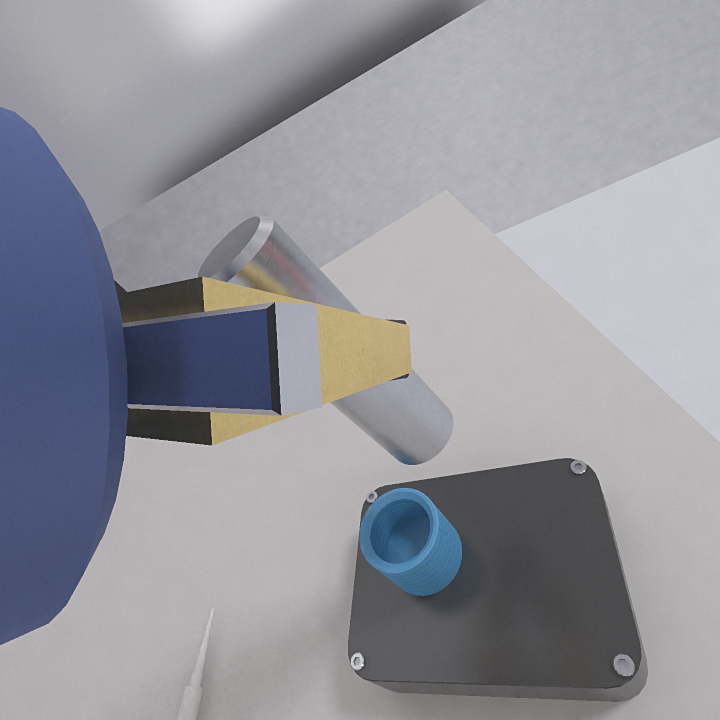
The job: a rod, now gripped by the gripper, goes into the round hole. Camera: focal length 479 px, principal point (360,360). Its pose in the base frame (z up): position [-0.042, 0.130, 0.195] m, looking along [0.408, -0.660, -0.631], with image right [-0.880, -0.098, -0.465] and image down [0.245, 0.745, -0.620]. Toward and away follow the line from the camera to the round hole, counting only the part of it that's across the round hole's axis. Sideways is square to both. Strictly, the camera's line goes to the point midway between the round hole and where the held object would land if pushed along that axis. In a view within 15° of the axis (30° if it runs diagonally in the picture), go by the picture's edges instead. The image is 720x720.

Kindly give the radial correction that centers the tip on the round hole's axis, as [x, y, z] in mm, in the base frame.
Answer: [22.5, 14.5, 0.0]

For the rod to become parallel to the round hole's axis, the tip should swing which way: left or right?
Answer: Left

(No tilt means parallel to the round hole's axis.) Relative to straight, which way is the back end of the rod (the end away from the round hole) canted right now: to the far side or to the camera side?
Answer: Far side

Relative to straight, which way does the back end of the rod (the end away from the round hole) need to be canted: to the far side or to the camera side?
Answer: Camera side

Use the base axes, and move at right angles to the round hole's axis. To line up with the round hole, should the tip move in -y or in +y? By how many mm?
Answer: +y, 14 mm

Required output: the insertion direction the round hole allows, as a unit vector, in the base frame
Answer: [0.00, 0.00, -1.00]

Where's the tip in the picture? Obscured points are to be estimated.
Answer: (424,435)

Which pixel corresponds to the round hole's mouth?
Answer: (397,527)

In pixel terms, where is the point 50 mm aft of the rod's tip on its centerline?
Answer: (321,336)

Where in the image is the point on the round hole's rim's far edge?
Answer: (380,505)

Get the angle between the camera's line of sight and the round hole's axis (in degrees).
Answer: 34°

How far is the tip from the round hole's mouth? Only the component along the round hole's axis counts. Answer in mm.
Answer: 31 mm

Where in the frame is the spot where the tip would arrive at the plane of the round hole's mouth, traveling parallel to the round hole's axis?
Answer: (457,480)

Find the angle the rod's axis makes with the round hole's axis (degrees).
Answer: 9°
